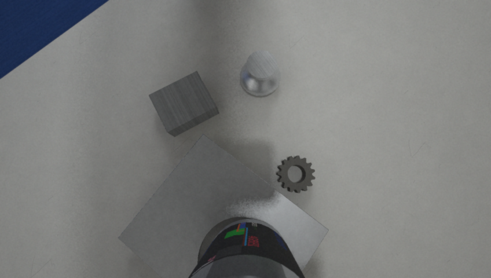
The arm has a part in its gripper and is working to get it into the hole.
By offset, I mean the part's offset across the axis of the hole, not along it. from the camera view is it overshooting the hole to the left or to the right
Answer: to the right
